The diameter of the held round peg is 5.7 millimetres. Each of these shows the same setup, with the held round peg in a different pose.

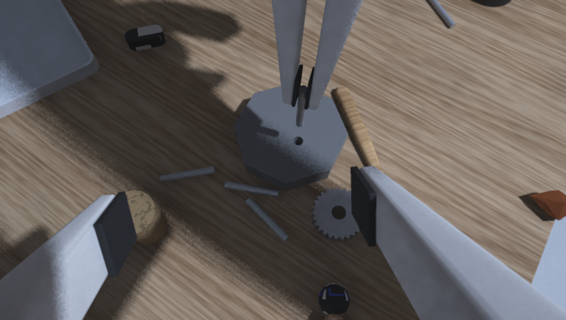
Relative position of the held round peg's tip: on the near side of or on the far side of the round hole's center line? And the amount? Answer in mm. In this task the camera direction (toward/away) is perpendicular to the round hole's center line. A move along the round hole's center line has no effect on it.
0 mm
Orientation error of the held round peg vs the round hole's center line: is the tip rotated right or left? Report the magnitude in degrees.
0°
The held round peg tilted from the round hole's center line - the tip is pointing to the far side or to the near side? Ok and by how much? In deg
0°
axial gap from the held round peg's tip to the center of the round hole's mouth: 26 mm

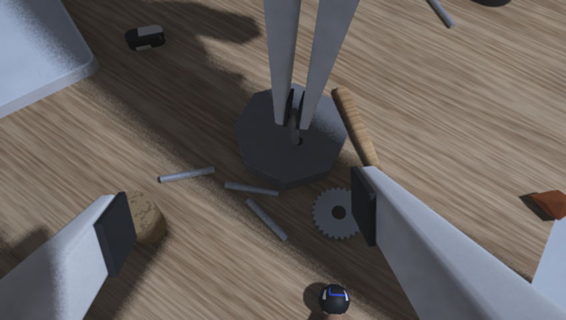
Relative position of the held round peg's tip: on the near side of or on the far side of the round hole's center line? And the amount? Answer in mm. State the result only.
near side, 3 mm
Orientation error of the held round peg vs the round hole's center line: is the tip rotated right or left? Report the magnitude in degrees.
right, 4°
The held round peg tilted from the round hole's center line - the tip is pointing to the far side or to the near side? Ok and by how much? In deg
near side, 1°
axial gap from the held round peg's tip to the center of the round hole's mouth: 4 mm

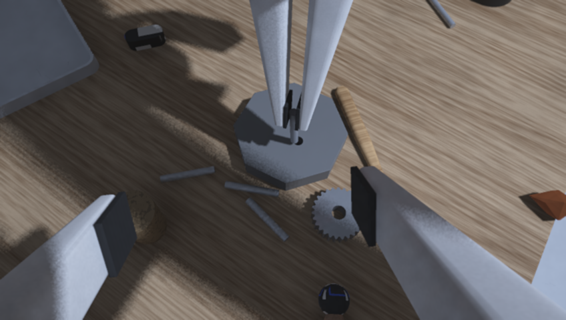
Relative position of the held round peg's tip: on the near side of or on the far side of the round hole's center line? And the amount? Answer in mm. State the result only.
near side, 2 mm
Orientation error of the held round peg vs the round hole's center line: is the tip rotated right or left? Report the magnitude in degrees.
right, 3°
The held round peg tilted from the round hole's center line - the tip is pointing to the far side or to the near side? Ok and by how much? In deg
far side, 2°
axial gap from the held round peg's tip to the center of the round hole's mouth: 5 mm

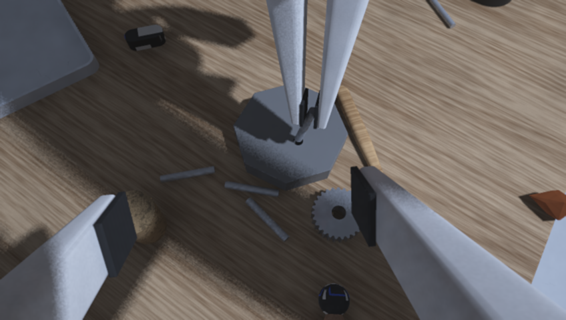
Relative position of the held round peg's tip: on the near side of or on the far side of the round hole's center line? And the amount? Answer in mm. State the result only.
0 mm
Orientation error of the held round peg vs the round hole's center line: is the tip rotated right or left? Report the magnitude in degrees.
left, 11°
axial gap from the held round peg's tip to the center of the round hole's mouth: 3 mm

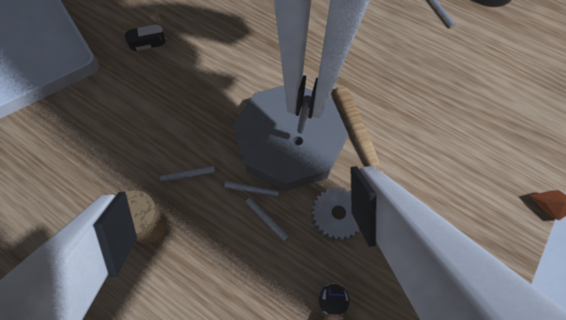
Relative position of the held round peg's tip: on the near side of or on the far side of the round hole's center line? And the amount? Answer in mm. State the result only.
far side, 1 mm
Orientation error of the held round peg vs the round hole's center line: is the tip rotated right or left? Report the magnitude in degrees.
left, 3°
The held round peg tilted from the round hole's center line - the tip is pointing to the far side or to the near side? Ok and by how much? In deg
0°
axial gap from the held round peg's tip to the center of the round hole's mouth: 15 mm

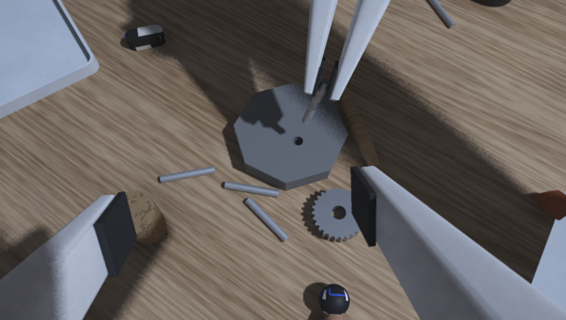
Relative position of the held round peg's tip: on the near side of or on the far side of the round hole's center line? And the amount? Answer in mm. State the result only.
far side, 3 mm
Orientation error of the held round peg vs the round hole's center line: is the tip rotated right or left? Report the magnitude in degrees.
left, 14°
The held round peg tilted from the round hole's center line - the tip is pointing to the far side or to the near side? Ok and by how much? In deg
near side, 10°
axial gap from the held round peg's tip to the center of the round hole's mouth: 25 mm
